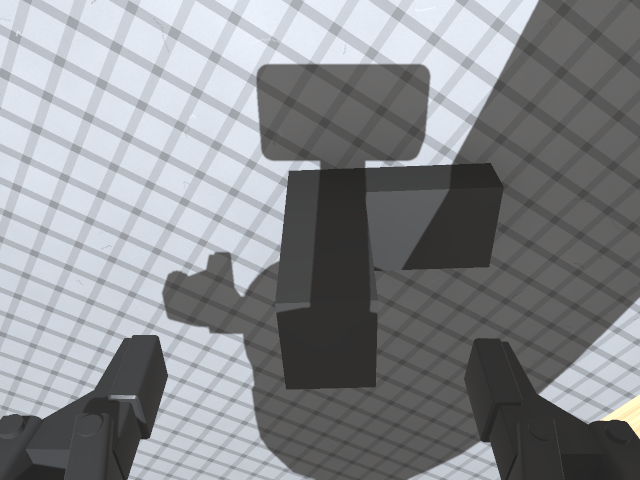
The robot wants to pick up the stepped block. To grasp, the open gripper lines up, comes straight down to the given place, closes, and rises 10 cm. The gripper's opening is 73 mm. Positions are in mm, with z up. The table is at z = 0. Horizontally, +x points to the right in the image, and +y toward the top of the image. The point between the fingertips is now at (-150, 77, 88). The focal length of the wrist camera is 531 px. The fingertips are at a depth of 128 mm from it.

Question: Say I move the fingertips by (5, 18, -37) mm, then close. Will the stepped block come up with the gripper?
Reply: No
